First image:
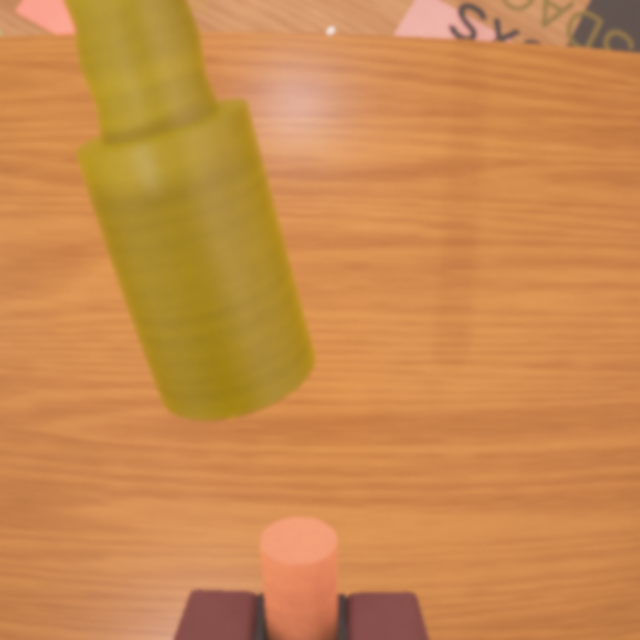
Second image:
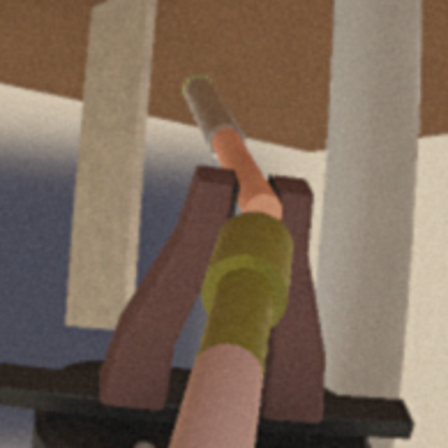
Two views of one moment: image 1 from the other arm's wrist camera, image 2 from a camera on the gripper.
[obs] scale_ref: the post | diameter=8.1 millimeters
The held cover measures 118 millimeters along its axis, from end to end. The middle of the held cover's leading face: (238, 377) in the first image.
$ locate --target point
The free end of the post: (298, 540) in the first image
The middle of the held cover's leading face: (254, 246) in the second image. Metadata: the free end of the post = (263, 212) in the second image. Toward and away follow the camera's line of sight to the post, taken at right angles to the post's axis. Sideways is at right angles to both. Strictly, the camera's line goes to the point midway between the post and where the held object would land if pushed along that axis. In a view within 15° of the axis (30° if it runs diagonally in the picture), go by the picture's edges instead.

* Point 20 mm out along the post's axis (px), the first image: (292, 375)
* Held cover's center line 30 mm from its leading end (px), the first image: (142, 59)
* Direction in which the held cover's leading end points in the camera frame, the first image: [0.22, 0.92, 0.34]
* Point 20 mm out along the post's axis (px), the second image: (280, 243)
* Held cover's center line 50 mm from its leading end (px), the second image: (230, 363)
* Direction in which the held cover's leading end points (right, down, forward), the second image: [0.07, -0.28, 0.96]
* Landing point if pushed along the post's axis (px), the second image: (240, 214)
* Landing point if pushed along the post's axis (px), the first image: (250, 545)
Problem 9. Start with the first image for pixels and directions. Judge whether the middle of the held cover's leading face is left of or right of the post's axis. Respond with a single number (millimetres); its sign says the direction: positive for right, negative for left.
-5.1
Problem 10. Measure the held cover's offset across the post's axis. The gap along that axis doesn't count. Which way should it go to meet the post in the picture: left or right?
Right
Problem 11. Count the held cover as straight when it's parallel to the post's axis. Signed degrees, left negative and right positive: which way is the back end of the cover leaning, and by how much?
-13°
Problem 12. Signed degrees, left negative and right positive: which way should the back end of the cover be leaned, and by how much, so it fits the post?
+13°
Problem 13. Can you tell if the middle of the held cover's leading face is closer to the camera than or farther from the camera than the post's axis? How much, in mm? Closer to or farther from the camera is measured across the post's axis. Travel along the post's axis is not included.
Closer, 0.6 mm
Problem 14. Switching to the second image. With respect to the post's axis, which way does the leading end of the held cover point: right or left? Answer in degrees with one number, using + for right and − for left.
+12
